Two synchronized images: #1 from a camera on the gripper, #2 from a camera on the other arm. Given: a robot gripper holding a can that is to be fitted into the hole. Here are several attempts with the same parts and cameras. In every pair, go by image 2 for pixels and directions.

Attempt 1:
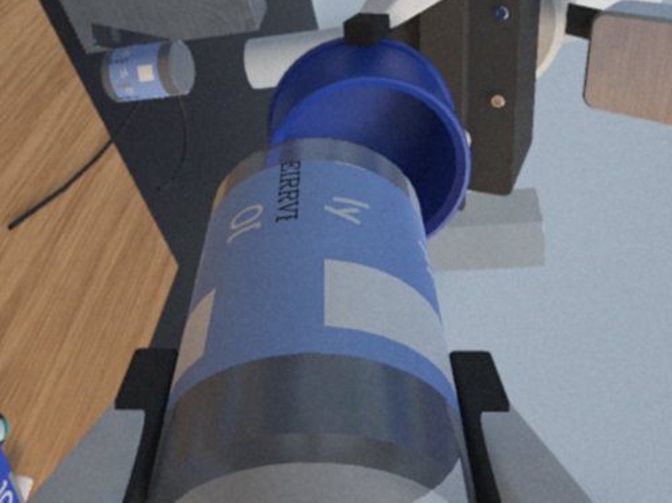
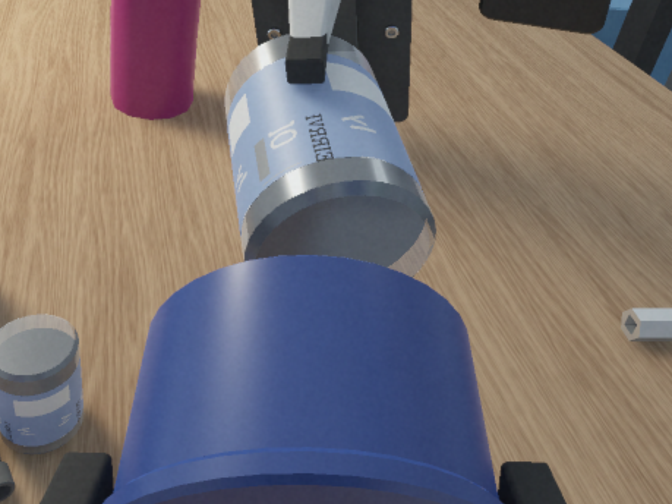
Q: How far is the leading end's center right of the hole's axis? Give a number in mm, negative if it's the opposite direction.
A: 6.6
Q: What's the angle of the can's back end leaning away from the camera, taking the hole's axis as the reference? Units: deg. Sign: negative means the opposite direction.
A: 1
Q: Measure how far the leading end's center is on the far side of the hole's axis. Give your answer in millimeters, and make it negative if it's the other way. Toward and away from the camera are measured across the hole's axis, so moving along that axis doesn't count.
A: 12.4
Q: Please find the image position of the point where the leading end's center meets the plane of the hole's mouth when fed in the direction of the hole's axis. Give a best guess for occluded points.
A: (347, 393)

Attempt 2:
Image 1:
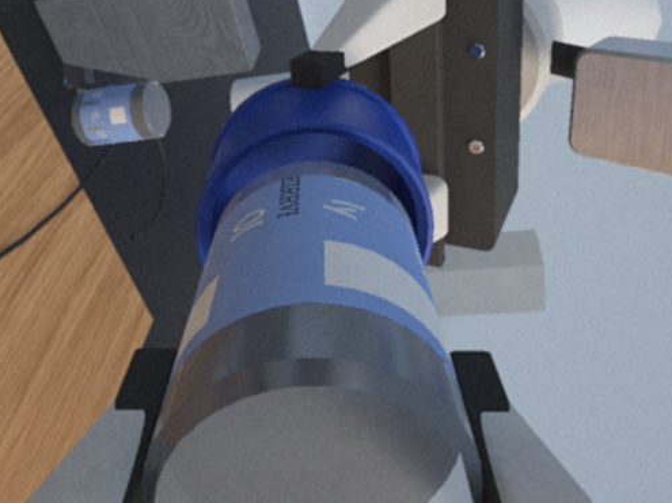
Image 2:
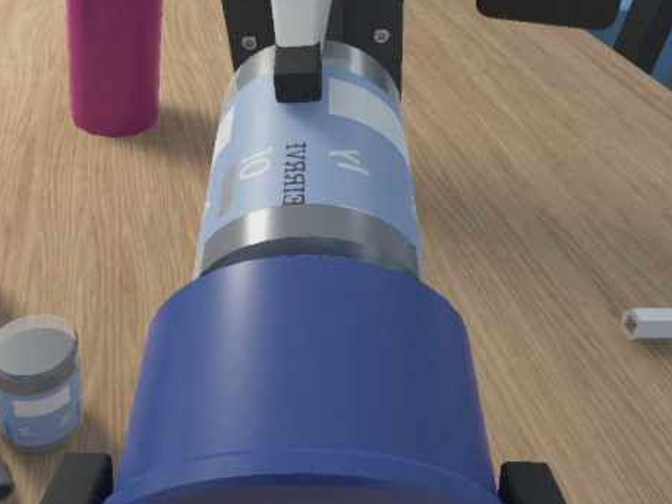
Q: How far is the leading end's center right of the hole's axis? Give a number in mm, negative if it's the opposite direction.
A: 0.0
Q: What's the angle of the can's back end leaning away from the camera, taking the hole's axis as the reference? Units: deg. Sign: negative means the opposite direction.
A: 0
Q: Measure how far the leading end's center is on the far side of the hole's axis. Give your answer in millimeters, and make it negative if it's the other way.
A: 0.0
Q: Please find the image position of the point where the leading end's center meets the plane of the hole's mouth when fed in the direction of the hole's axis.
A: (308, 355)
